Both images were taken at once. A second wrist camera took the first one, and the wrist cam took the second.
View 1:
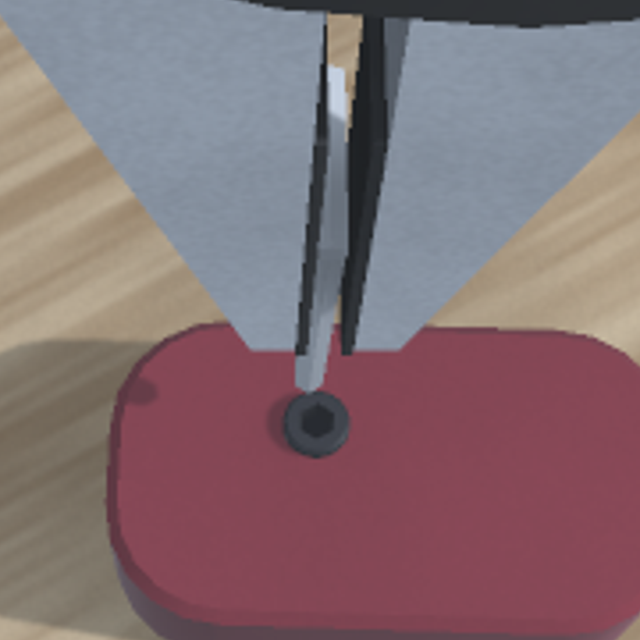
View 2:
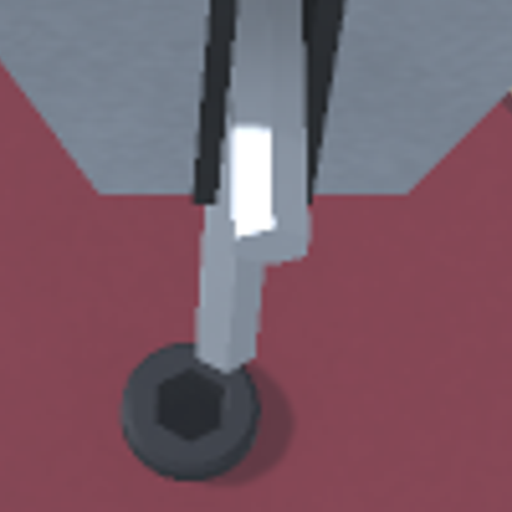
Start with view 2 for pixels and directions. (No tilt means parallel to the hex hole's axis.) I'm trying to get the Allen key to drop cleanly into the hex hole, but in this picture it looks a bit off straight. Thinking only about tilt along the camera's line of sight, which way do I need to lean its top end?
Toward the camera

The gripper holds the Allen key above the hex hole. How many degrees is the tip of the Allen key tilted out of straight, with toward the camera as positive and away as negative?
+4°

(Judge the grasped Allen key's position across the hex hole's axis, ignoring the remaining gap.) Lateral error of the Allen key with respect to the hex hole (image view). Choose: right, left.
Right

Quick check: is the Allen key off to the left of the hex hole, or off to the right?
It's off to the right.
